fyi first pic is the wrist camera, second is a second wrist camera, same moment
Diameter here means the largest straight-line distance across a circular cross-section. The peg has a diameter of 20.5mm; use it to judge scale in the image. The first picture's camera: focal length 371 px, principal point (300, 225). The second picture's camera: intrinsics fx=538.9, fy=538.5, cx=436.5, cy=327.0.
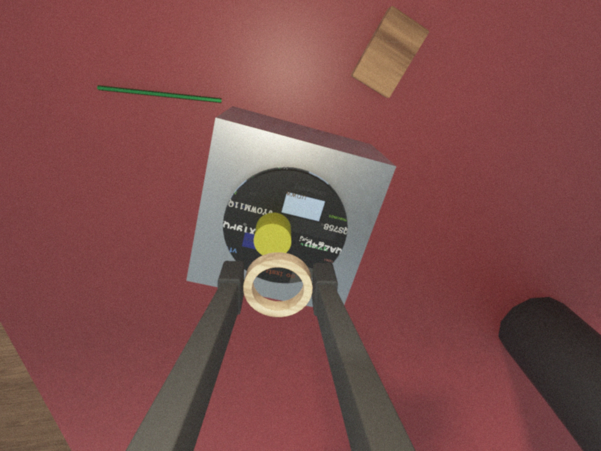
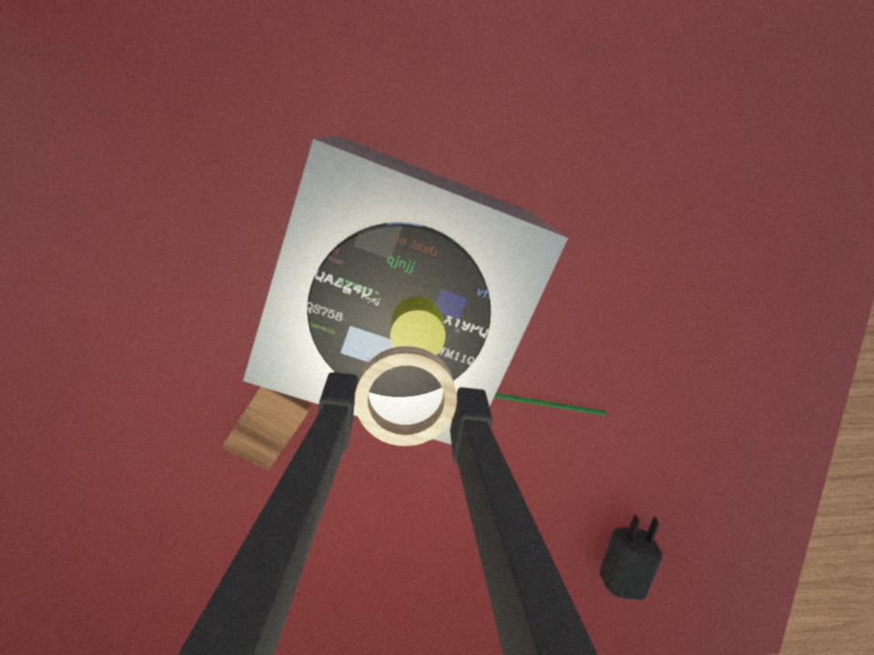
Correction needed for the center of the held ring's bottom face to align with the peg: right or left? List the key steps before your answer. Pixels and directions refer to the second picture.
Leading end at (406, 391), peg at (417, 336)
Gap along the axis ≈ 42.9 mm
Pushed straight on, it lands at (406, 337)
Its miss has a component of 11.2 px left
Scale that way ≈ 2.69 px/mm
Offset = 11.2 / 2.69 = 4.2 mm
So: Right
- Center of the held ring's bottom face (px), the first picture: (278, 280)
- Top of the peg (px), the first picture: (272, 241)
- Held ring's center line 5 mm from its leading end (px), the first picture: (278, 287)
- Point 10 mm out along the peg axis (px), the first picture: (271, 249)
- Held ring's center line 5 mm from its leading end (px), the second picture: (406, 398)
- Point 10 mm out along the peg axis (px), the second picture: (418, 346)
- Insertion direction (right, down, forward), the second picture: [-0.05, -0.35, 0.93]
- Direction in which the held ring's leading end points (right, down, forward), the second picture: [-0.07, -0.31, 0.95]
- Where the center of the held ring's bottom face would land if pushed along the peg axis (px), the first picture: (280, 239)
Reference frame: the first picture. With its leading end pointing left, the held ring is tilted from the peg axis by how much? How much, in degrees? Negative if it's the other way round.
-1
